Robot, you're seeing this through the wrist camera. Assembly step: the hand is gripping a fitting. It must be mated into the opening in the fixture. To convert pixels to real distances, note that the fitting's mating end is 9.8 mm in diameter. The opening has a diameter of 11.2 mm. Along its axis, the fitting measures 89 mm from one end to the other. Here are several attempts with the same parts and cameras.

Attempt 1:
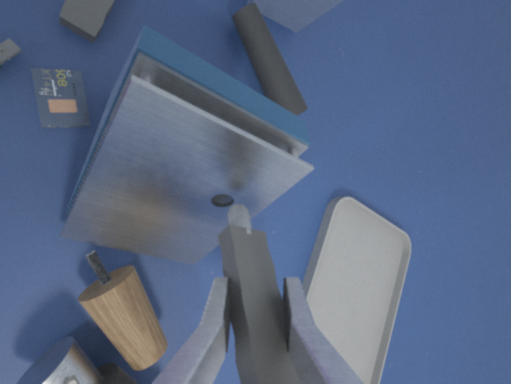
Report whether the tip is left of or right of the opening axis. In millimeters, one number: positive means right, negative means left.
6.8
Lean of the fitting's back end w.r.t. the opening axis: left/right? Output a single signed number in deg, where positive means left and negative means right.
-7
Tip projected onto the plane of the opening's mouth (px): (236, 197)

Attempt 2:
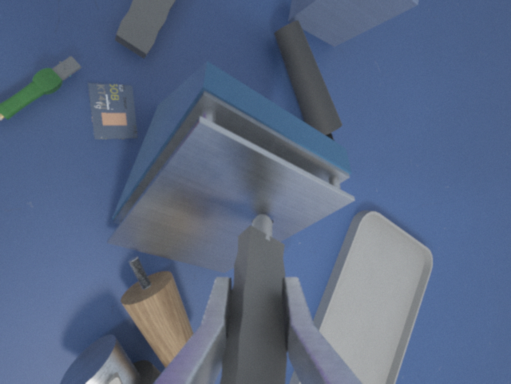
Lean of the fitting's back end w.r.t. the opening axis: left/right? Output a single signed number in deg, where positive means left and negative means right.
3
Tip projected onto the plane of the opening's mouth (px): (262, 216)

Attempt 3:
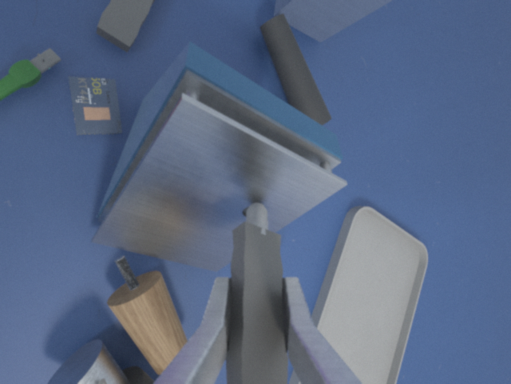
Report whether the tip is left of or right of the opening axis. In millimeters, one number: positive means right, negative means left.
1.8
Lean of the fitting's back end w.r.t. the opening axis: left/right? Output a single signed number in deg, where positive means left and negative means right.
2
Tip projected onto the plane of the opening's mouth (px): (256, 203)

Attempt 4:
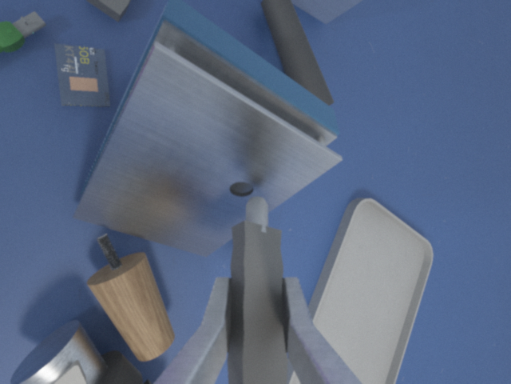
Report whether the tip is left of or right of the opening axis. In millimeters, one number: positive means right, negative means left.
7.2
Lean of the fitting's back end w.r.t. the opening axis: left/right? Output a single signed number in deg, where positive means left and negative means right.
-1
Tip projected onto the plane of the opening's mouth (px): (256, 190)
